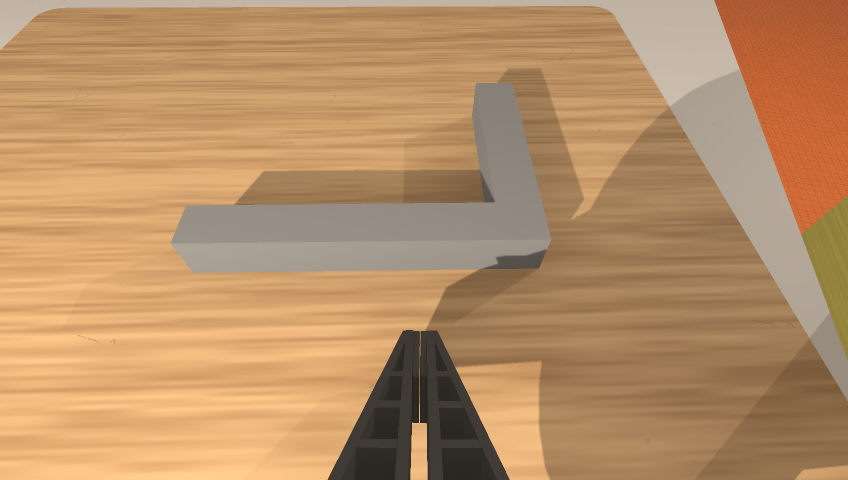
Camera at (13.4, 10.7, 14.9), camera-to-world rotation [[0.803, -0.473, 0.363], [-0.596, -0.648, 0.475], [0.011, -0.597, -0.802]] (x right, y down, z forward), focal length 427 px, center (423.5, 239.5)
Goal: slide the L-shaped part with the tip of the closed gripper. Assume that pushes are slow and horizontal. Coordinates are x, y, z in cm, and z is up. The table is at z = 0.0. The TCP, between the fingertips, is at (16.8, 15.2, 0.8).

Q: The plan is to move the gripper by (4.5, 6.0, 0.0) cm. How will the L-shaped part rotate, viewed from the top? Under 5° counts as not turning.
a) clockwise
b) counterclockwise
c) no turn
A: c
